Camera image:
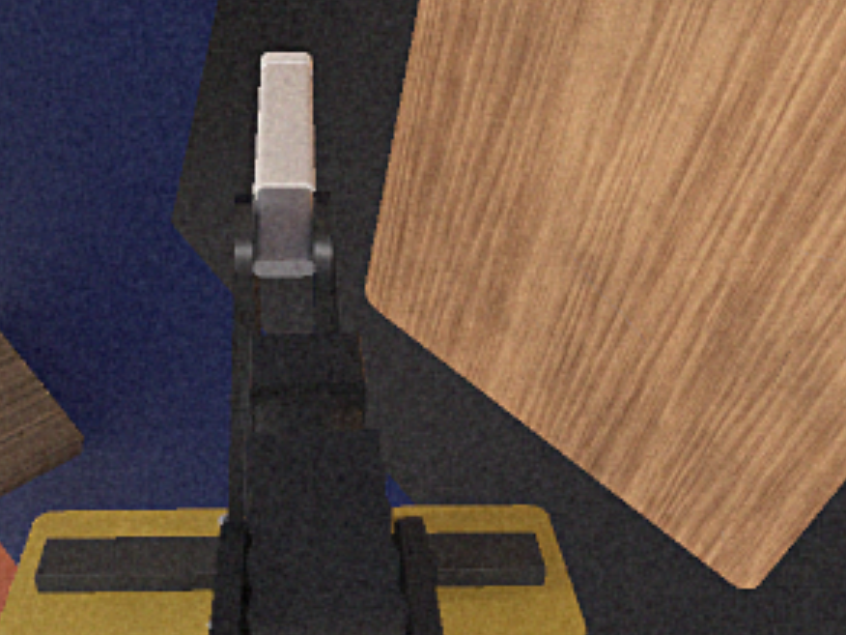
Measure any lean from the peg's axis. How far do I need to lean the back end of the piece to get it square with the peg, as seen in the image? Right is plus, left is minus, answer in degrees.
-2°
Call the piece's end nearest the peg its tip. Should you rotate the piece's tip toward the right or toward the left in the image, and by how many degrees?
Toward the right, 2°
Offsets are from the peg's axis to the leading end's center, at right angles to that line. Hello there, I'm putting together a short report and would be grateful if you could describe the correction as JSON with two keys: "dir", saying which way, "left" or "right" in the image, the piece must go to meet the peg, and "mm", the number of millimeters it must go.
{"dir": "left", "mm": 4}
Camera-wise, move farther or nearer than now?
Nearer
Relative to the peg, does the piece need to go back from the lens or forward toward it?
Forward toward the lens, 3 mm.
